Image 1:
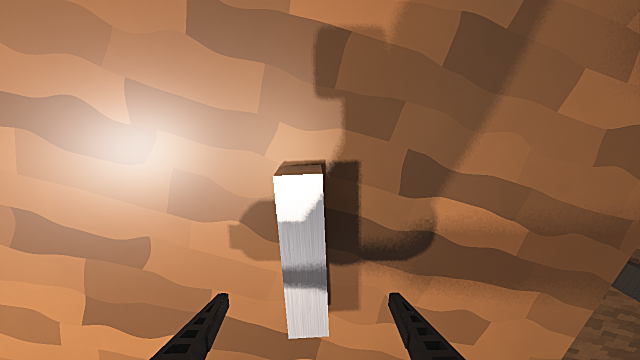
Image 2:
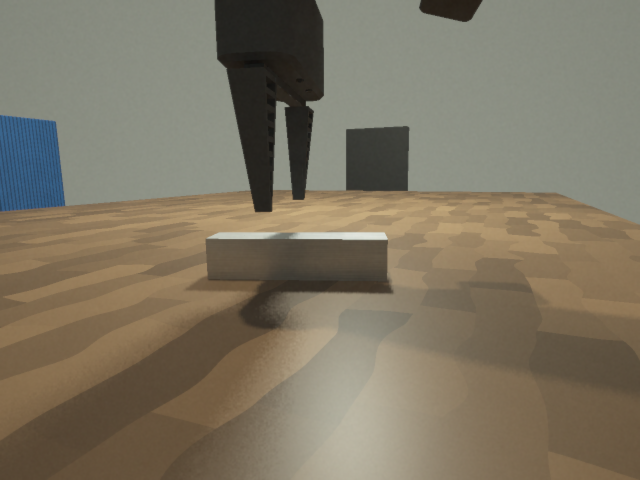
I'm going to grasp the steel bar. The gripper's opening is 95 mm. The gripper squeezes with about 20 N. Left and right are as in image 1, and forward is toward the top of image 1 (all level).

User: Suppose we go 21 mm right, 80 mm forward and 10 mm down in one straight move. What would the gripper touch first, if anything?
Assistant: Nothing
